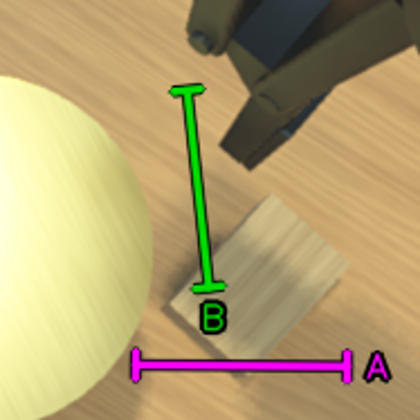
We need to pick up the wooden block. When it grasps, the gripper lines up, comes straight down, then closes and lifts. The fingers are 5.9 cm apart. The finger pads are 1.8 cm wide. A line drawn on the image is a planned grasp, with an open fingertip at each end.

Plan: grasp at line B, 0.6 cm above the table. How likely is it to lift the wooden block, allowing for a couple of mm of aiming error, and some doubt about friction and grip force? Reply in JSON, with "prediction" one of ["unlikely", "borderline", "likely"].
{"prediction": "unlikely"}
